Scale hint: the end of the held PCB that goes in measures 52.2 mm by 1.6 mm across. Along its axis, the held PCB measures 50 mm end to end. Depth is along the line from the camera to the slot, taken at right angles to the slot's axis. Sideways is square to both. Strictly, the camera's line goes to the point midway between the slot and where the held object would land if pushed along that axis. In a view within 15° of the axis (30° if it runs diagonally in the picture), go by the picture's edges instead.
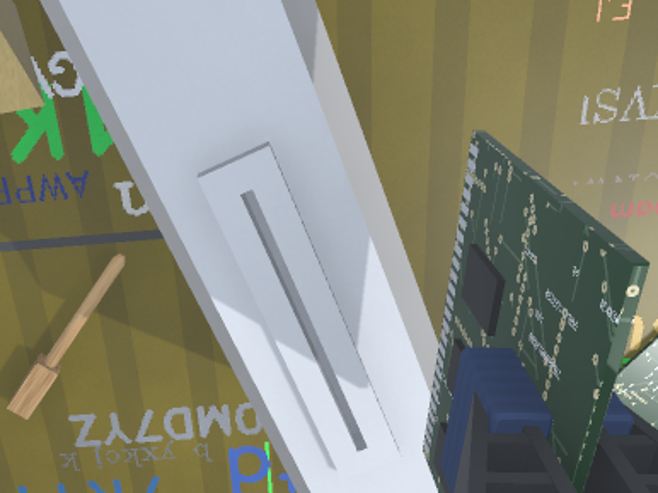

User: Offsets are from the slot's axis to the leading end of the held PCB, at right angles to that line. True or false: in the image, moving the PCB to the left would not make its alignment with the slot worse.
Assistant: True
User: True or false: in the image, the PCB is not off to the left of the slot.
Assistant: True
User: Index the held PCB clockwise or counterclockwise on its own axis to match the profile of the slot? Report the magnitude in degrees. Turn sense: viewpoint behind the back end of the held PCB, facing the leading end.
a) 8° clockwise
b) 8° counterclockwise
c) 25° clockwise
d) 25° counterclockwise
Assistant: d
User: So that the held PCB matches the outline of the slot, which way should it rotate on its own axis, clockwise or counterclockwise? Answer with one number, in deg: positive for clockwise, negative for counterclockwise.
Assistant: -25
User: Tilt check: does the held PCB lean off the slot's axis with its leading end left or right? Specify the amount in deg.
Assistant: 1° left
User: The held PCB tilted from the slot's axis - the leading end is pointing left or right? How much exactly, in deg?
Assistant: 1° left
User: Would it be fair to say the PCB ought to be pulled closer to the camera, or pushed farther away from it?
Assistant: pushed
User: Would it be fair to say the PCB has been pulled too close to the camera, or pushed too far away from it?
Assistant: pulled
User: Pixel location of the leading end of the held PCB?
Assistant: x=449, y=307
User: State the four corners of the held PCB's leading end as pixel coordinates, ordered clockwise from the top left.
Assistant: x=471, y=134, x=483, y=134, x=432, y=446, x=422, y=446
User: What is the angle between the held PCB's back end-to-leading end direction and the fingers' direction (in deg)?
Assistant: 2
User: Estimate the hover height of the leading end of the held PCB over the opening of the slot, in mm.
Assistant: 10
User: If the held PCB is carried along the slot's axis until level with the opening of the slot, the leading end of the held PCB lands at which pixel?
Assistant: x=435, y=281
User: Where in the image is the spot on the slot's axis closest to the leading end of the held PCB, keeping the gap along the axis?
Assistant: x=315, y=361
